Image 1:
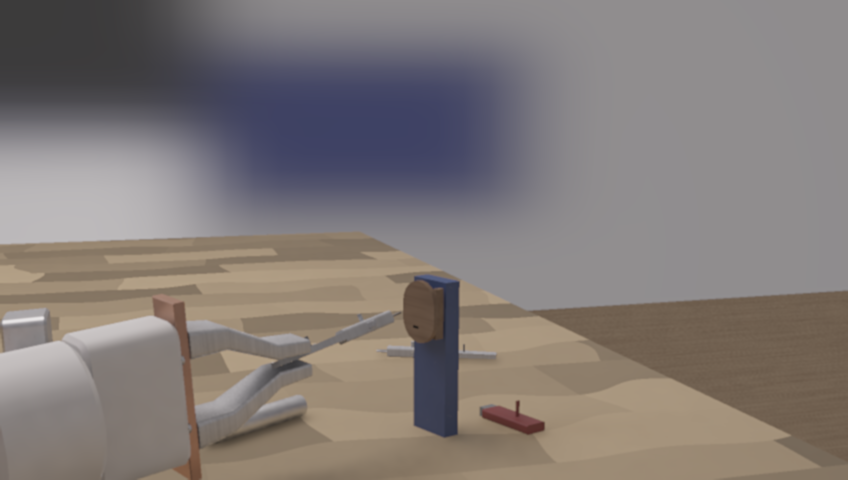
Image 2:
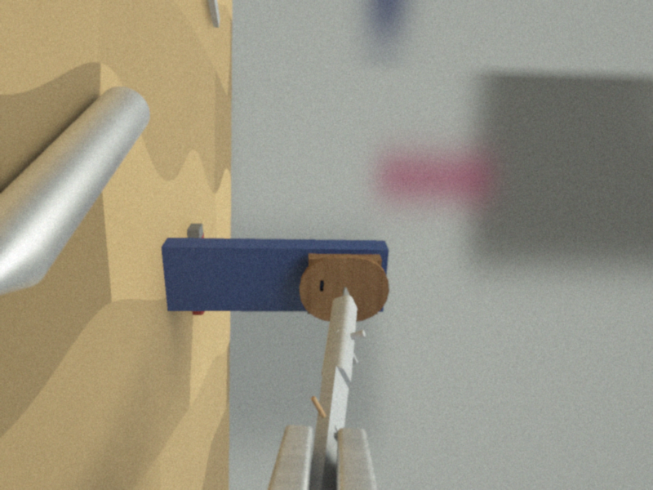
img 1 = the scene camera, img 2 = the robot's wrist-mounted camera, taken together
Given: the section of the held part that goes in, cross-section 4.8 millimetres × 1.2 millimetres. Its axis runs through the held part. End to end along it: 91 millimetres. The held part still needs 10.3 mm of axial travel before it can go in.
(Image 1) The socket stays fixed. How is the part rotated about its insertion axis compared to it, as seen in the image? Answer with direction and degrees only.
counterclockwise 25 degrees
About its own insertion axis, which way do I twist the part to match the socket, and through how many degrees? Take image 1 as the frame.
Clockwise, through 25 degrees.
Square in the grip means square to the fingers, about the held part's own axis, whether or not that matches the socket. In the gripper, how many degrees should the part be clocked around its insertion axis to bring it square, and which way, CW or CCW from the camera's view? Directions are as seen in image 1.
25° CW
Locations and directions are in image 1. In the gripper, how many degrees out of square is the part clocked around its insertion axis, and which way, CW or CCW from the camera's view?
25° CCW
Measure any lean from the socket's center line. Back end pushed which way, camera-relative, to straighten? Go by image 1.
Away from the camera.
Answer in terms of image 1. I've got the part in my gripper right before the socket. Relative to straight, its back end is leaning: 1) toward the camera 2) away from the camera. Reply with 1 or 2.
1
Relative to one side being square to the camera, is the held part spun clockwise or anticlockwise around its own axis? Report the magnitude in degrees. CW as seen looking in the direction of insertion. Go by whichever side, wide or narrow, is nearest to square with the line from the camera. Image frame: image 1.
Unclear from this view: probably between 23° clockwise and 23° anticlockwise. I'd look again from closer, or from another side.
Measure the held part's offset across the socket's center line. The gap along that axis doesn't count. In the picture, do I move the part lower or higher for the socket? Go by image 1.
Move it lower in the picture.
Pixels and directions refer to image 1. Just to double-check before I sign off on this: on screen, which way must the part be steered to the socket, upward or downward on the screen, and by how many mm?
Downward, 9.3 mm
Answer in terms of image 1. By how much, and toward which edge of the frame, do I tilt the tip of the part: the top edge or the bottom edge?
10° toward the bottom edge
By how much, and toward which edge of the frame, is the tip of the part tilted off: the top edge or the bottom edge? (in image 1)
10° toward the top edge
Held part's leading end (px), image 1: [398, 313]
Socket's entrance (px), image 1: [415, 327]
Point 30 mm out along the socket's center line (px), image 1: [374, 334]
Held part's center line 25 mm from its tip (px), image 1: [367, 326]
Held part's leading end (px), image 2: [346, 291]
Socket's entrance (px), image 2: [321, 285]
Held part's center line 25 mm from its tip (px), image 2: [341, 334]
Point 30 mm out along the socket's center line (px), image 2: [325, 326]
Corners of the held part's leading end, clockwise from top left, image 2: [342, 287], [345, 286], [350, 296], [347, 297]
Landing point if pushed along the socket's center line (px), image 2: [344, 279]
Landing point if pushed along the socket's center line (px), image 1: [412, 311]
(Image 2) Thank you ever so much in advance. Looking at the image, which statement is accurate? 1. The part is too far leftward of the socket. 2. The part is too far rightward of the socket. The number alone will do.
2
